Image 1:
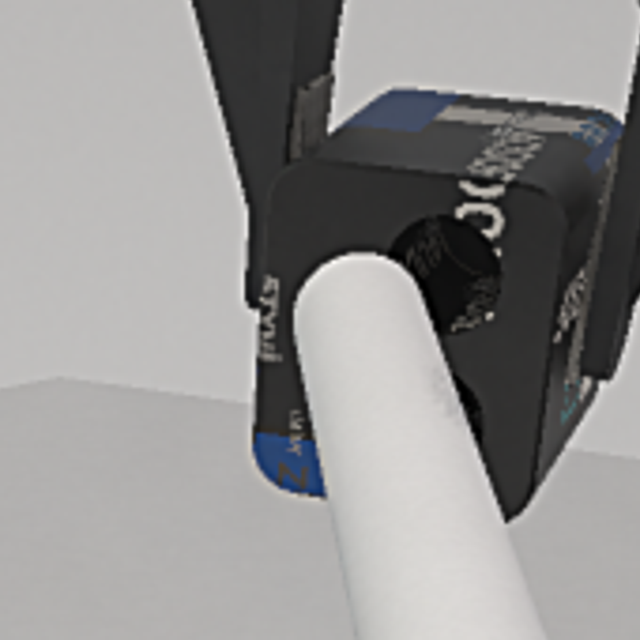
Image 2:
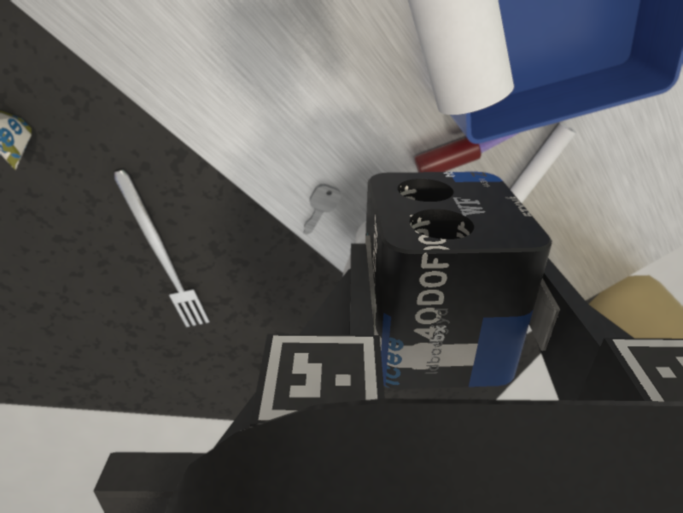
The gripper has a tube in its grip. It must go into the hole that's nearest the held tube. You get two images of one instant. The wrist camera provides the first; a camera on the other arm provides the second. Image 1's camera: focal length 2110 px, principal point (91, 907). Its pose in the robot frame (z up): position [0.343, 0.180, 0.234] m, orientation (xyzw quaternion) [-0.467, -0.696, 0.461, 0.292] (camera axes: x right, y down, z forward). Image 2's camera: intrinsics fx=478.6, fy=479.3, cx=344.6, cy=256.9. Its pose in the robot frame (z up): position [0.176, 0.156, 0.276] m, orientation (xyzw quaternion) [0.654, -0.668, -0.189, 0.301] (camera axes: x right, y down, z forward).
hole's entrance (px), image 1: (442, 276)
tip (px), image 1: (358, 318)
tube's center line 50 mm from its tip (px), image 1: (419, 534)
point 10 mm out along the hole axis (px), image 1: (416, 304)
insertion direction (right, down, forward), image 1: [0.39, -0.51, 0.77]
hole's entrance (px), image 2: (441, 223)
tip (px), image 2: (474, 97)
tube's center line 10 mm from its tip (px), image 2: (460, 34)
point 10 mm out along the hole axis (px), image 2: (448, 175)
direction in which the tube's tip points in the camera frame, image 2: [0.36, 0.78, 0.52]
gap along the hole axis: 24.8 mm
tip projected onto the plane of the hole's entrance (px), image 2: (454, 229)
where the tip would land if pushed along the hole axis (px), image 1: (427, 248)
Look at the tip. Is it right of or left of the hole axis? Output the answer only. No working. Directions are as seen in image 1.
left
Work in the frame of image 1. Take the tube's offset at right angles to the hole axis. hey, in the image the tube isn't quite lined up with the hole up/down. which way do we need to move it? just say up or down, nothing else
down
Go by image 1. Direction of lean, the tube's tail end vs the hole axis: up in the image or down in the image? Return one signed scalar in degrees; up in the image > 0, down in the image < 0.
0
